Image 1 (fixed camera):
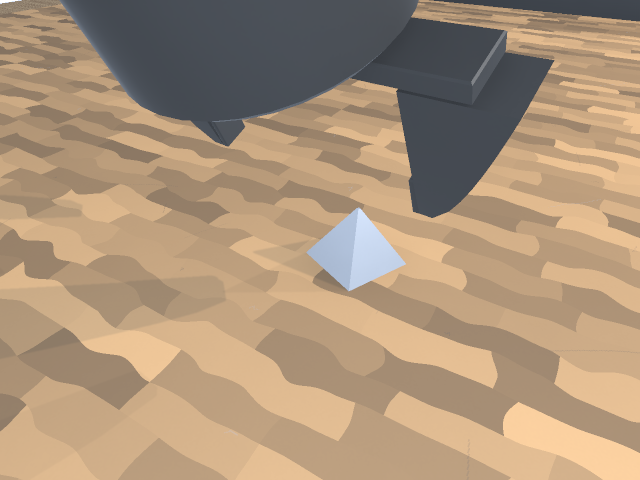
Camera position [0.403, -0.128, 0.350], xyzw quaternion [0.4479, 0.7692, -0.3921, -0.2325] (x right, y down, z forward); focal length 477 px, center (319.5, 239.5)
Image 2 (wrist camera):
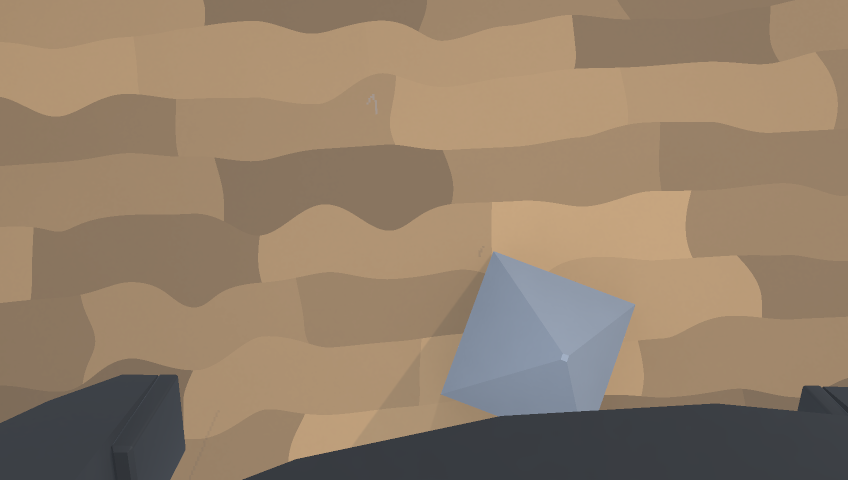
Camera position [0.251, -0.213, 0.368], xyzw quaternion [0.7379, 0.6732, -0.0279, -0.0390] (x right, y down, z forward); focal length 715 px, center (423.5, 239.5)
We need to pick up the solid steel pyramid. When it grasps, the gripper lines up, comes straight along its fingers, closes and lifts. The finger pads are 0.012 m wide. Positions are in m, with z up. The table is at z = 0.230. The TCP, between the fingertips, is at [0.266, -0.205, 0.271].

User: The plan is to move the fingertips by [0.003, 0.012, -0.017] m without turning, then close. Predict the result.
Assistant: The fingers miss it, and close on air.
